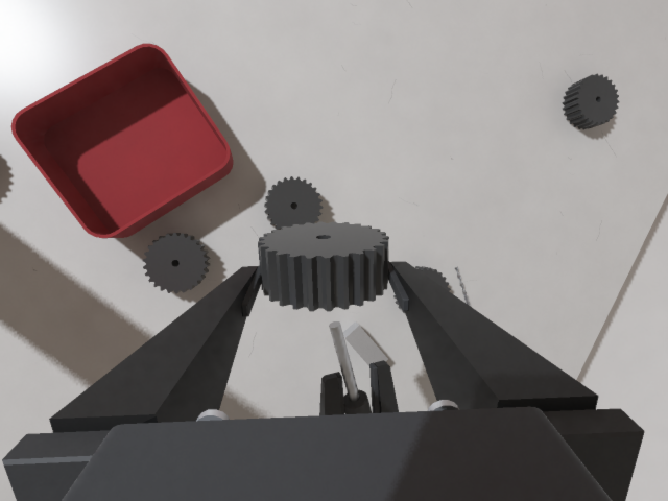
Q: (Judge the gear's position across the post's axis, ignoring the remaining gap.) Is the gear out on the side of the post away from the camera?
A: No

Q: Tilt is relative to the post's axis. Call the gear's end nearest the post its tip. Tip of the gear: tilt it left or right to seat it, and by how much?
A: Right by 12°

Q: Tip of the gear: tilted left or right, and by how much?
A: Left by 12°

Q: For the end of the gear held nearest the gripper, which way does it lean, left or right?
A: right
